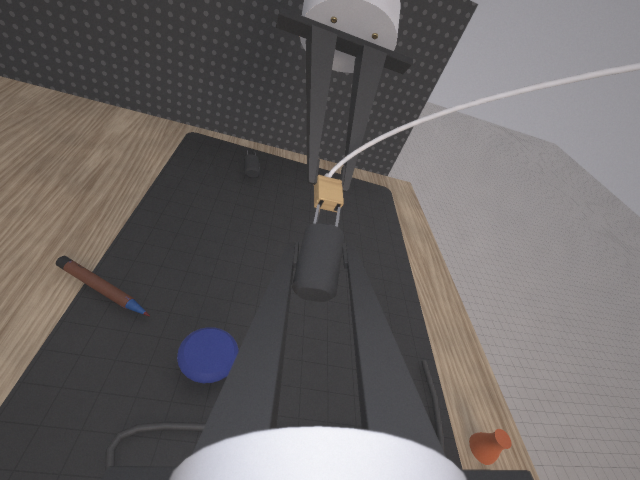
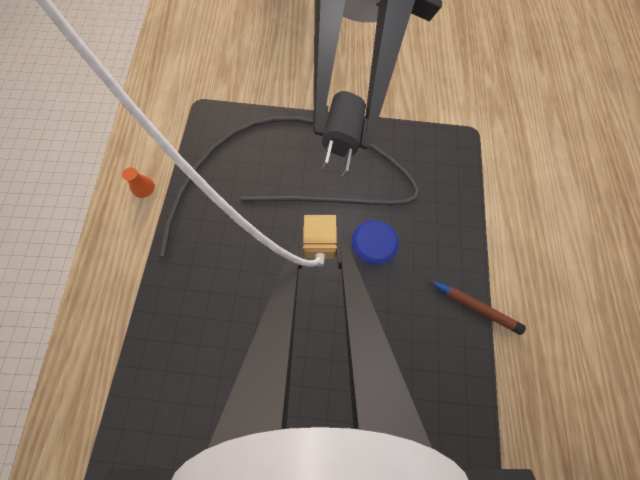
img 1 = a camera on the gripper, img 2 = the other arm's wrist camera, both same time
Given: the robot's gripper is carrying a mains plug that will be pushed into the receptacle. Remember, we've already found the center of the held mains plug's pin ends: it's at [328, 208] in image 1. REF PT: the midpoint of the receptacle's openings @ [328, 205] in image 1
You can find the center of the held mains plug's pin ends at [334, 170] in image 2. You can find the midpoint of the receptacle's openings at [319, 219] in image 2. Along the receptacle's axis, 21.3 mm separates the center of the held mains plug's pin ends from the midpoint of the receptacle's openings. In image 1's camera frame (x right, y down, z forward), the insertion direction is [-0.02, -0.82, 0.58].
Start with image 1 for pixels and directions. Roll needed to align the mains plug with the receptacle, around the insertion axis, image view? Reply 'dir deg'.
cw 20
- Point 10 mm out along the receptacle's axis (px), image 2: [319, 206]
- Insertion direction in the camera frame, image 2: [0.00, 0.86, -0.51]
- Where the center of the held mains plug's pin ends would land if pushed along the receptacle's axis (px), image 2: [335, 199]
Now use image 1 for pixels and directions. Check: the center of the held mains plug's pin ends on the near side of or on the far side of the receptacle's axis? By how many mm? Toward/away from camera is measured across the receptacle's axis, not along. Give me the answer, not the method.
Near side, 21.5 mm
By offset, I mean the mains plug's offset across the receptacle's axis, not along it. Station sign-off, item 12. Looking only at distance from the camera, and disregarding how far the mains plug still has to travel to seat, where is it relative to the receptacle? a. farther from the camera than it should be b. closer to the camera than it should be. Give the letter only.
b
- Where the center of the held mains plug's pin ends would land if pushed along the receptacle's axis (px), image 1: [327, 183]
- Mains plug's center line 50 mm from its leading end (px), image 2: [347, 112]
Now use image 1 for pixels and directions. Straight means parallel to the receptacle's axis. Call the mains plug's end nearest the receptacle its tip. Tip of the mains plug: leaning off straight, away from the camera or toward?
Away
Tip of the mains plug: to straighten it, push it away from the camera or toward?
Toward
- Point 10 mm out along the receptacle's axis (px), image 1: [329, 216]
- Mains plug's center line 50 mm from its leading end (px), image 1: [316, 277]
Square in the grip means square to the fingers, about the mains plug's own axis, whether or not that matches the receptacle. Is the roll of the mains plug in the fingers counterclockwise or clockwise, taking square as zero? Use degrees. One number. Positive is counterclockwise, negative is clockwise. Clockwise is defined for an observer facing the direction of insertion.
0
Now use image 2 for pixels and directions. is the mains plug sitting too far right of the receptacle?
yes
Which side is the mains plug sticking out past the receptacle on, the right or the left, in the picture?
right
